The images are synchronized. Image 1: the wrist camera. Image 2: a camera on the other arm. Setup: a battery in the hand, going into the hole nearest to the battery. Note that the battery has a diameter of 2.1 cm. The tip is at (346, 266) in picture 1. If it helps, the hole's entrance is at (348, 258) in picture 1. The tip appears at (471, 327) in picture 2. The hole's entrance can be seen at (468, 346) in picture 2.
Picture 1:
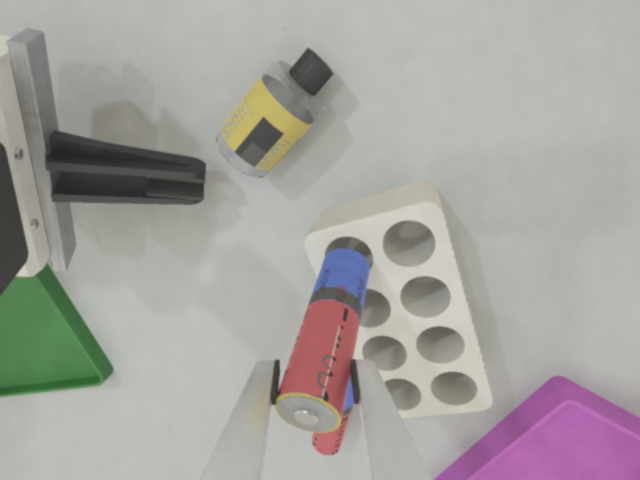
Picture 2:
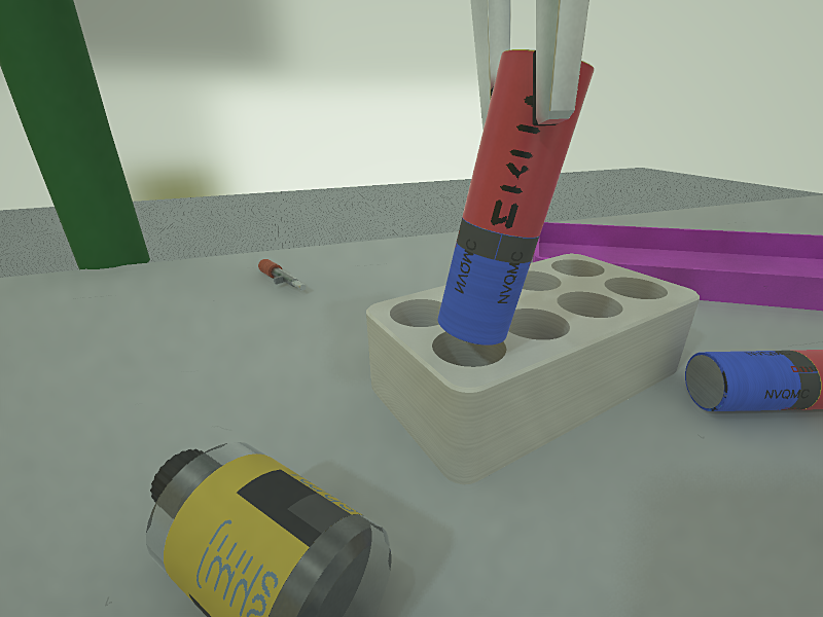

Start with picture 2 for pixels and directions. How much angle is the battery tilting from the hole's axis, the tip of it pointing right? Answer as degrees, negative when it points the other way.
-12

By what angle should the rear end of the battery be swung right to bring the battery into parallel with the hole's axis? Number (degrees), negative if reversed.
-12

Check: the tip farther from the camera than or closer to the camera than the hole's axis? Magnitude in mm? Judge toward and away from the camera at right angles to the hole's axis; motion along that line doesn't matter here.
0 mm

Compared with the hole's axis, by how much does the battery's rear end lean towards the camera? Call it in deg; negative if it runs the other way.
-3
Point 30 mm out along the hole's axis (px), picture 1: (337, 293)
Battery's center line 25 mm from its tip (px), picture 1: (335, 307)
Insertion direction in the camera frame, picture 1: [0.21, -0.41, 0.89]
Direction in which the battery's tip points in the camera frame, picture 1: [0.22, -0.58, 0.78]
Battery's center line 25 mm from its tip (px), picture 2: (494, 248)
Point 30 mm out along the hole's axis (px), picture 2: (473, 252)
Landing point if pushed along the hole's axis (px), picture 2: (470, 345)
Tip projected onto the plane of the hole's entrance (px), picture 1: (348, 259)

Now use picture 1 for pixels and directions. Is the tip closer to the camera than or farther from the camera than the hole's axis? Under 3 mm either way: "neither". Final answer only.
neither
